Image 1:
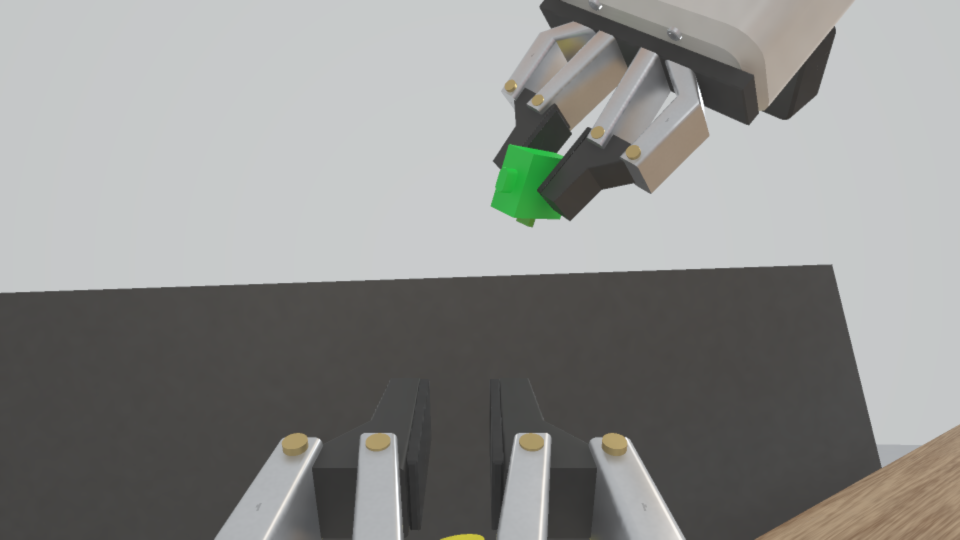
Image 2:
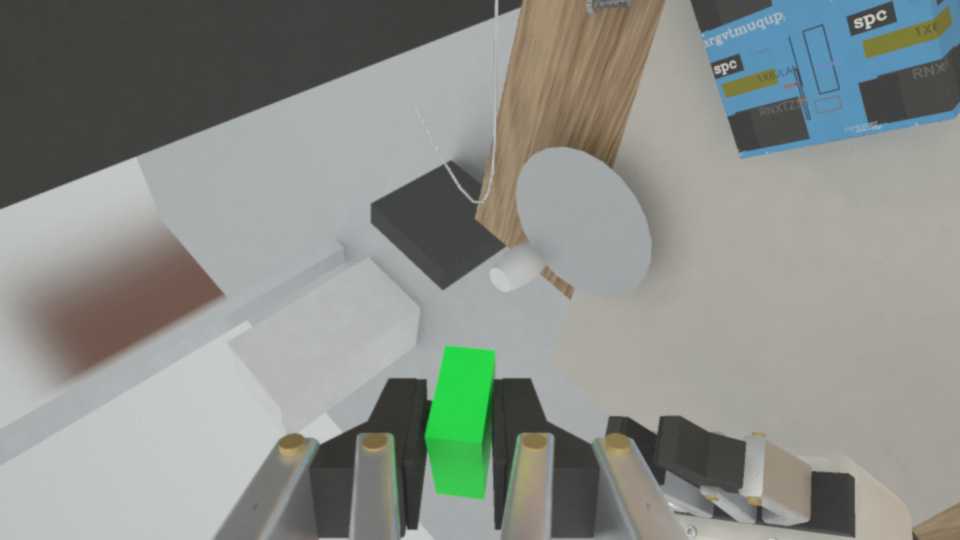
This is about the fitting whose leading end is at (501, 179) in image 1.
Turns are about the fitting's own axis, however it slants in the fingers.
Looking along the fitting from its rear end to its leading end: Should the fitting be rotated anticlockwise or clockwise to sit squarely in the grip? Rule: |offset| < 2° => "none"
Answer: Anticlockwise
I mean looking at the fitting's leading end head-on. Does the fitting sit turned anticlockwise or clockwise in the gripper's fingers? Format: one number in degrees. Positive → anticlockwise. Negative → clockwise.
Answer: 8.0
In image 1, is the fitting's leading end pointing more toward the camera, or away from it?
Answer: Toward
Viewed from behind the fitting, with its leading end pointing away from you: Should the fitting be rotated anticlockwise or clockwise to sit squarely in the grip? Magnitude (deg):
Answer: 8.0° anticlockwise
